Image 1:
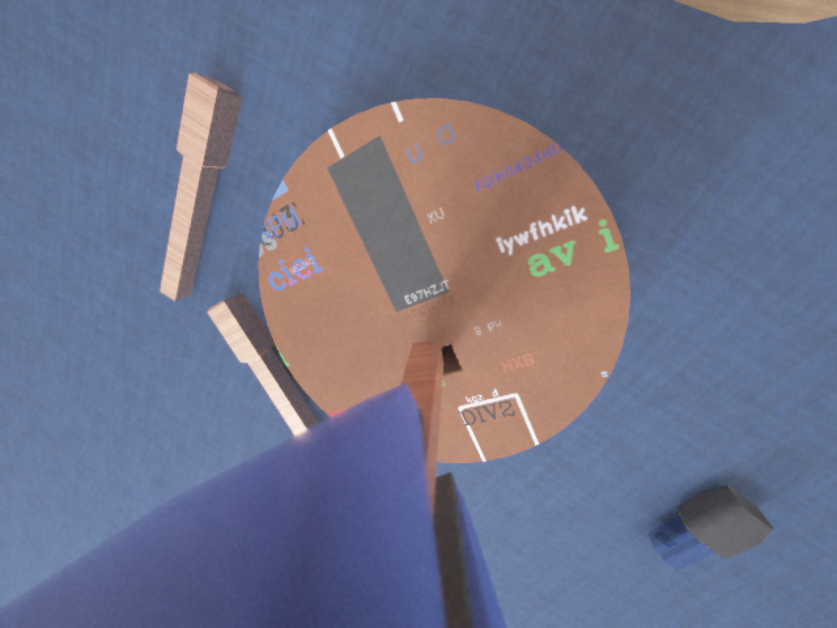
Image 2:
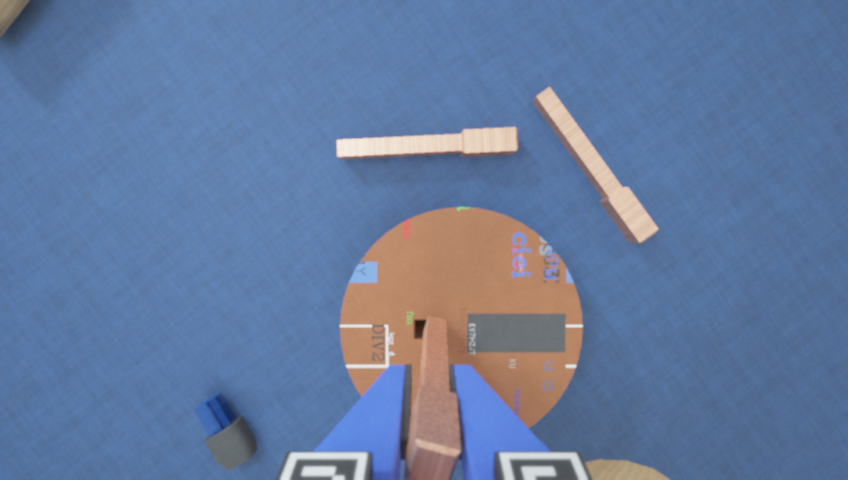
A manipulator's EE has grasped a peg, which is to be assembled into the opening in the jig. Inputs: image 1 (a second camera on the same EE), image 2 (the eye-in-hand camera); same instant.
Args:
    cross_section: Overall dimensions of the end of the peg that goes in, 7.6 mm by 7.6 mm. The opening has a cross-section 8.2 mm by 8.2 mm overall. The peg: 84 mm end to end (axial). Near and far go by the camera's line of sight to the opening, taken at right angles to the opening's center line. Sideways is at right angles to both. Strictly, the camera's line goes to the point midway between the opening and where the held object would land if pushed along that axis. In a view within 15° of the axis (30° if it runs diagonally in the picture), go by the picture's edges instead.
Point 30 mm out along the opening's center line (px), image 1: x=414, y=428
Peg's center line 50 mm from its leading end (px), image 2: x=433, y=388
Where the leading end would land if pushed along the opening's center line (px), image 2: x=434, y=324
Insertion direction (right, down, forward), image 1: [0.26, -0.34, 0.90]
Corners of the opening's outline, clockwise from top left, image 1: x=424, y=353, x=450, y=344, x=462, y=369, x=436, y=377
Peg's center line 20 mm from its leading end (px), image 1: x=421, y=391
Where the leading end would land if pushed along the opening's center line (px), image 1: x=430, y=350
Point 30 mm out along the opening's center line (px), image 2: x=424, y=349
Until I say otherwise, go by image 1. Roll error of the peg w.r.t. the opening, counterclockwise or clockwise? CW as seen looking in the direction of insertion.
Clockwise
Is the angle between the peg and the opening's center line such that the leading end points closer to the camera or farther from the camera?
Farther
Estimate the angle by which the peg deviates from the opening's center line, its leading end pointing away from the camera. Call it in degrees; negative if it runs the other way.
6
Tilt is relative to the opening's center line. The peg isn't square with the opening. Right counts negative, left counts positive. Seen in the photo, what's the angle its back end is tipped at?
-8°
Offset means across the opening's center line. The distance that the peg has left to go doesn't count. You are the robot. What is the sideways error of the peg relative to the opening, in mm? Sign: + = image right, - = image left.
-4.8 mm
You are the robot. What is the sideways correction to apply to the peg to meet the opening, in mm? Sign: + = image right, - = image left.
+4.8 mm
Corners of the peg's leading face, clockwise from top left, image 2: x=428, y=314, x=445, y=319, x=440, y=336, x=423, y=331
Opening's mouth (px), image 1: x=443, y=361
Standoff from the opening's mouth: 2.3 mm
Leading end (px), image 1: x=428, y=353
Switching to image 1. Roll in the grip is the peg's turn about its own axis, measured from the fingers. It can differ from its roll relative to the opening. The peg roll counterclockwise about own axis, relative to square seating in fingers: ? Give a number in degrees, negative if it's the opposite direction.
-15
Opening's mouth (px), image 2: x=424, y=329
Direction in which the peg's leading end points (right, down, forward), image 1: [0.10, -0.31, 0.94]
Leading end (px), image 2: x=434, y=325
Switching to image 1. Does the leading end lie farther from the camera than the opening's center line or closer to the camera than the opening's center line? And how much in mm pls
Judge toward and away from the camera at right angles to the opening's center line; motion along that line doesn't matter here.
Closer, 1.4 mm
